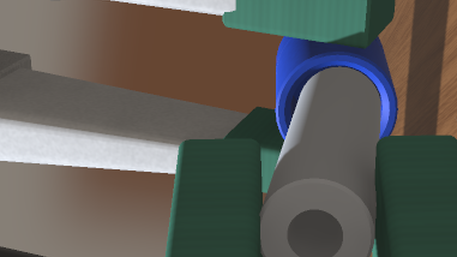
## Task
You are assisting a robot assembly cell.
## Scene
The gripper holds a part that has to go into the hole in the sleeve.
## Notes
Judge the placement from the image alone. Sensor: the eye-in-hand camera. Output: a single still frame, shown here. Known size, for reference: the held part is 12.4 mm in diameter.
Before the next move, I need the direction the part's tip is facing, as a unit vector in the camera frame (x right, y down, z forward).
[0.09, -0.38, 0.92]
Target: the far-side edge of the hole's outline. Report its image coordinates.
(342, 153)
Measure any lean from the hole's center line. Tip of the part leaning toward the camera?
No
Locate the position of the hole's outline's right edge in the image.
(382, 105)
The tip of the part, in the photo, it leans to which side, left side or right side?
right
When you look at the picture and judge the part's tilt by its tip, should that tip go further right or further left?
The tip should go further left.
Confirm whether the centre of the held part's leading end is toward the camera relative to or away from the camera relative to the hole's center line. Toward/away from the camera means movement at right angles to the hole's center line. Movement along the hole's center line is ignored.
toward
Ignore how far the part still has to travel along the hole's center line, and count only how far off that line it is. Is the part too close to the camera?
Yes.
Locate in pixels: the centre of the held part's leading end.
(339, 107)
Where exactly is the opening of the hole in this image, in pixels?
(336, 111)
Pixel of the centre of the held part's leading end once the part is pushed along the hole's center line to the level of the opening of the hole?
(337, 91)
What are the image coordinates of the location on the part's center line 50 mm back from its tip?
(315, 233)
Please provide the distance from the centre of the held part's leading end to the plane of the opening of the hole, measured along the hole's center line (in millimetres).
7 mm
